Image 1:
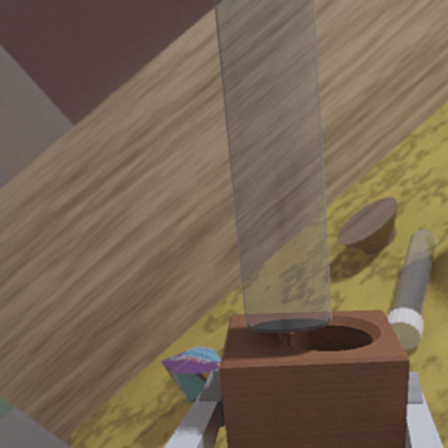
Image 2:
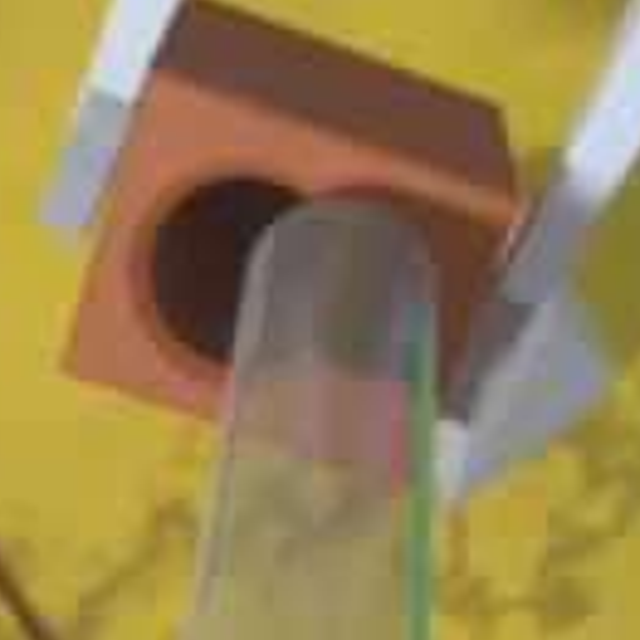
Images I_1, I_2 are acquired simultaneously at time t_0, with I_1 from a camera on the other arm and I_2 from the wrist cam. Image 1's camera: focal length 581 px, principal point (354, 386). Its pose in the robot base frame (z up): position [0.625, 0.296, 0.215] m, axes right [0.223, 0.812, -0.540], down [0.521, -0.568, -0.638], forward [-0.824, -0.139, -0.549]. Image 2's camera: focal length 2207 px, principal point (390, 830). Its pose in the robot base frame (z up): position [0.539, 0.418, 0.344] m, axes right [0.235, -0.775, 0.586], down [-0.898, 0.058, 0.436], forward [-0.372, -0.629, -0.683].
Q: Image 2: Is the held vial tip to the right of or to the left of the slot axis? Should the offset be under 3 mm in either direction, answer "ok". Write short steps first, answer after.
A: Leading end at (342, 284), slot at (245, 279)
Gap along the axis ≈ 3.4 mm
Pushed straight in, it lands at (343, 275)
Its miss has a component of 96.4 px right
Scale that way ≈ 9.47 px/mm
Offset = 96.4 / 9.47 = 10.2 mm
So: Right

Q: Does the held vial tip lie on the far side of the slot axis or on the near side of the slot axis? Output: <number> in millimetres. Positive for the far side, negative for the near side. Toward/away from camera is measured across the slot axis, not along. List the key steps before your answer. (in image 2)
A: Image 2: leading end at (342, 284), slot at (245, 279)
Image 1: leading end at (289, 325), slot at (329, 332)
Let g be the gap along the axis, d the offset away from image 2's camera, and s the offset to the right in image 2
s ≈ 10.2 mm
In image 2 it looks -1.9 mm out along the axis: 0.27 g + 0.96 d - 0.08 s = -1.9
In image 1 it looks 1.6 mm out along the axis: 0.94 g + 0.34 d - 0.09 s = 1.6
Solving: g = 3.4 mm, d = -2.1 mm
So: -2.1

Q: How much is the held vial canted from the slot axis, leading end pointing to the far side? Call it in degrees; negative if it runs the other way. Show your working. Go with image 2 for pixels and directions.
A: If it were straight, the held vial would be seen about 15° from end-on
It's seen about 25° from end-on
Its rear end leans 25 - 15 = 10° to the far side, so its leading end points to the near side
So: -10
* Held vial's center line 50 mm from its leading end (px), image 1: (271, 86)
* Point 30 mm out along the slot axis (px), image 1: (328, 203)
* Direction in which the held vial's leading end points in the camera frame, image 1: [0.04, 0.96, 0.28]
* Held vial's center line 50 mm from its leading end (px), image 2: (317, 532)
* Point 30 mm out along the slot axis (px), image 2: (226, 365)
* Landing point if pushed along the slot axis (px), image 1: (290, 339)

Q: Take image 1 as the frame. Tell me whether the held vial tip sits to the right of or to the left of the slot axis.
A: Left

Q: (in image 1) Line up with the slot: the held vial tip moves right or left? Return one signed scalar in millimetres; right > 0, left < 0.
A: +9.5
